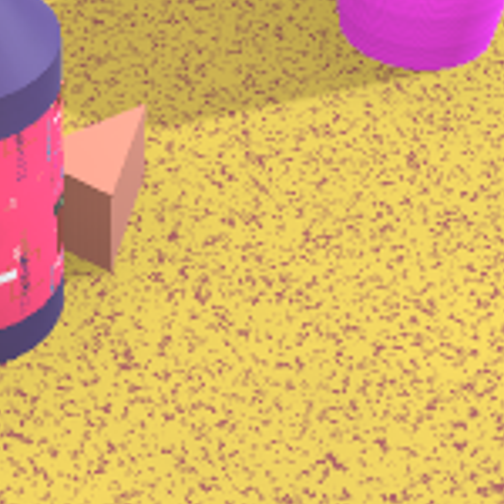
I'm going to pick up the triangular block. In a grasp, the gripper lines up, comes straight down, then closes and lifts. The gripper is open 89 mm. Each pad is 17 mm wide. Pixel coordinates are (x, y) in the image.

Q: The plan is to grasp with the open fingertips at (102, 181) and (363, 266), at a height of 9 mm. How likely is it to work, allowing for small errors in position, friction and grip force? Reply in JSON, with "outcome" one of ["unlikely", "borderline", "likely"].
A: {"outcome": "unlikely"}
